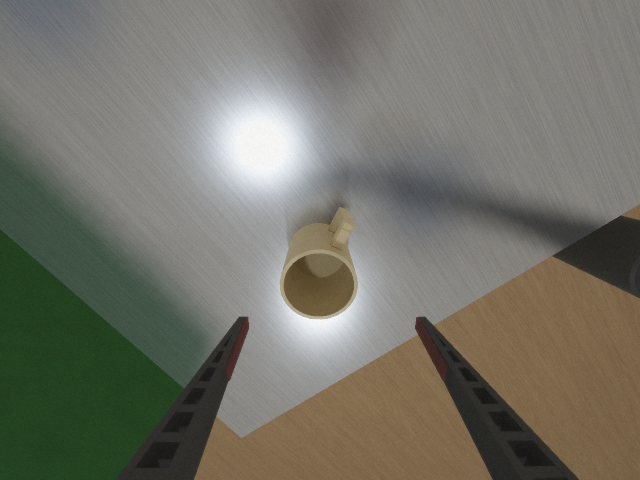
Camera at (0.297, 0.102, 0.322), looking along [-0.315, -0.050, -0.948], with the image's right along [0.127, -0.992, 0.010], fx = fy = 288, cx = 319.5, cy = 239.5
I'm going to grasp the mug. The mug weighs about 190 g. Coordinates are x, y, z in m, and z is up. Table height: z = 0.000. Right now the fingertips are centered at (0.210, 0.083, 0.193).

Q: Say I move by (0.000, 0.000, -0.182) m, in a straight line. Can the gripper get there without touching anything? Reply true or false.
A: true
